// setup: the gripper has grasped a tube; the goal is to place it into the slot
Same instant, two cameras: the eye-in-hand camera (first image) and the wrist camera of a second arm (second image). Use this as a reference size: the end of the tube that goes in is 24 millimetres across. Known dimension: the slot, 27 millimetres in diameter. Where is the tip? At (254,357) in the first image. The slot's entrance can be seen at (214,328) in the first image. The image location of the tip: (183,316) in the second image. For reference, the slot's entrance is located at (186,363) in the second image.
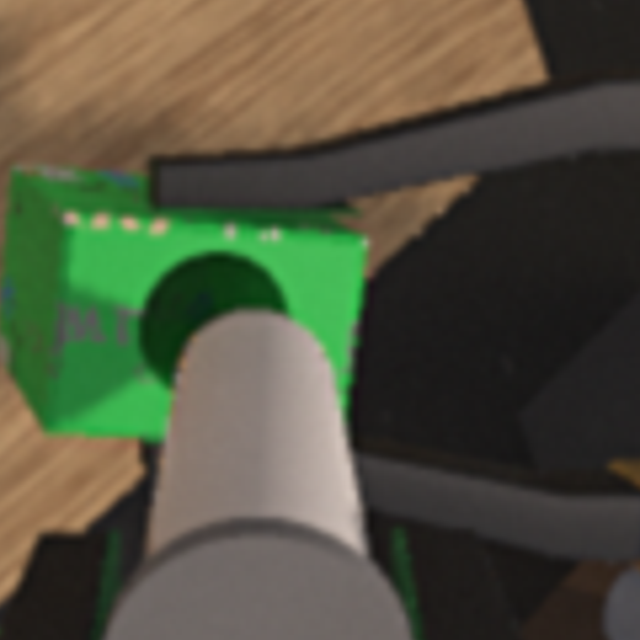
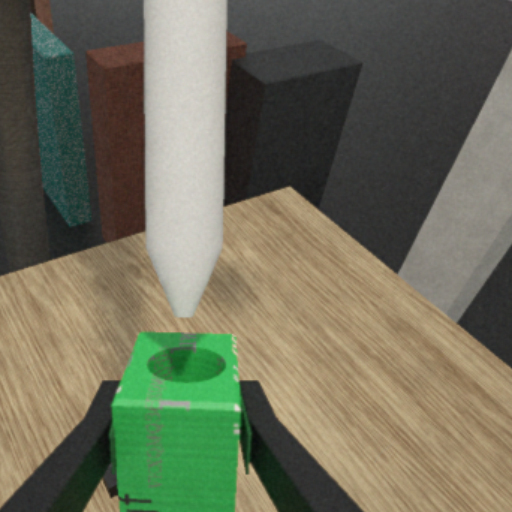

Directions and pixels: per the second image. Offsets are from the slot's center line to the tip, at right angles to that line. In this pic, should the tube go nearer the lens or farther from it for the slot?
Farther

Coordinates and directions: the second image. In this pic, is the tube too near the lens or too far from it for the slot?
Too near

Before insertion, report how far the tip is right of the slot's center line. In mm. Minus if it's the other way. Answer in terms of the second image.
-1

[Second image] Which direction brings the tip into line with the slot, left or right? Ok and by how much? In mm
1 mm right

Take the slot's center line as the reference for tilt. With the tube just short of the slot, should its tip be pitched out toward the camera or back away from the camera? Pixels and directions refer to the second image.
Back away from the camera

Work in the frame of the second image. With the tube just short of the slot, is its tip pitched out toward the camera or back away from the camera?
Out toward the camera
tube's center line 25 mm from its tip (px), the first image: (254,394)
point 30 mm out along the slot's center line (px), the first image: (262,369)
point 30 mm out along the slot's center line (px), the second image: (186,278)
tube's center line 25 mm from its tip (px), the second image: (184,236)
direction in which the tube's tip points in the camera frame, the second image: [0.00, 0.99, 0.17]
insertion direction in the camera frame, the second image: [0.00, 0.90, 0.43]
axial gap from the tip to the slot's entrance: 18 mm
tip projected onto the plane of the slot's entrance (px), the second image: (183,366)
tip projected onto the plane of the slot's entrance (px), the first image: (225,333)
